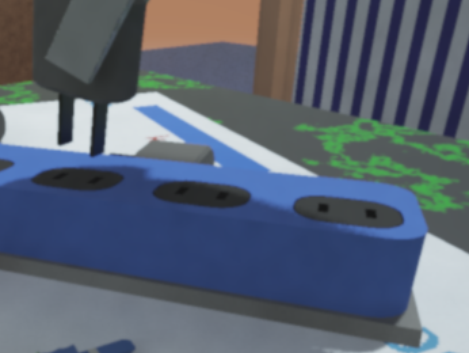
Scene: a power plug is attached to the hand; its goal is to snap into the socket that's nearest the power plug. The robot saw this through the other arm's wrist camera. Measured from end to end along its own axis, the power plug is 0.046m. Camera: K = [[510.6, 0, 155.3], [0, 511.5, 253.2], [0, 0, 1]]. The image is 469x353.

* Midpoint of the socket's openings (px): (77, 178)
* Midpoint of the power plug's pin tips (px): (80, 149)
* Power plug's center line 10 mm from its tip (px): (82, 118)
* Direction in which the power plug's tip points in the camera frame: [-0.13, 0.85, 0.50]
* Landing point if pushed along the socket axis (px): (81, 179)
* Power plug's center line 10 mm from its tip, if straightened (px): (79, 117)
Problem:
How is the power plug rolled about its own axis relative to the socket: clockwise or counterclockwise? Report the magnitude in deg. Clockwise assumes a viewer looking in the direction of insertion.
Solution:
11° clockwise
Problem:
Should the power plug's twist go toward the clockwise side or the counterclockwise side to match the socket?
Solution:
counterclockwise
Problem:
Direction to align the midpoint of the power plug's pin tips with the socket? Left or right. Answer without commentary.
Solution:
Left
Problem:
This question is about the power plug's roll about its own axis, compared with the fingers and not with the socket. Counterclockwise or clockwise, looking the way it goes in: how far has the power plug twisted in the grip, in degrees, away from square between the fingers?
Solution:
clockwise, 28 degrees
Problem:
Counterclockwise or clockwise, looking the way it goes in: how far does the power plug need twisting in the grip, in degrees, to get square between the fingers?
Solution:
counterclockwise, 28 degrees
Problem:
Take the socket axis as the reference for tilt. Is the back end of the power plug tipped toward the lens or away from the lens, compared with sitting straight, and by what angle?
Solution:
Toward the lens, 7°
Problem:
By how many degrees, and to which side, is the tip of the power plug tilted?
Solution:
6° to the left
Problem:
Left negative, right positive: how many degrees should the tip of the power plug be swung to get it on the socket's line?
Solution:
6°
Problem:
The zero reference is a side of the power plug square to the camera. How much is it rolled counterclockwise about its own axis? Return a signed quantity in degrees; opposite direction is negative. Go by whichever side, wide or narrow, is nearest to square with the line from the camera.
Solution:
-36
